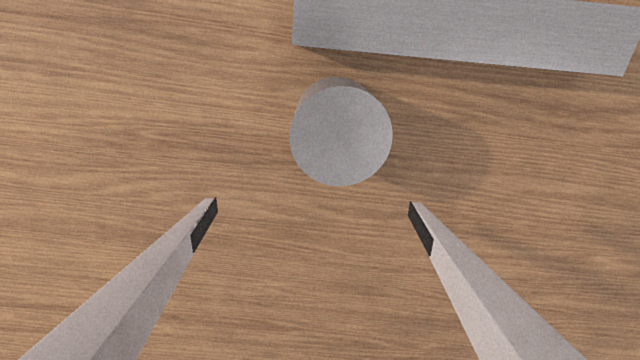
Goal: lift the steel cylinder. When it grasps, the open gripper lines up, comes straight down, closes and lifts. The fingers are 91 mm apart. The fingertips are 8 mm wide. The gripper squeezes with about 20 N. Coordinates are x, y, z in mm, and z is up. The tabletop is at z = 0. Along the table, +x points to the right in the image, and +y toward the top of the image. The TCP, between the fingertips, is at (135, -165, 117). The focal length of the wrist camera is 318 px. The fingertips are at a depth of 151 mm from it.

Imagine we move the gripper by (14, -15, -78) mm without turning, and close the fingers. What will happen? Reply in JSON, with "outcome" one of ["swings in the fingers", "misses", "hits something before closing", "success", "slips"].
{"outcome": "slips"}
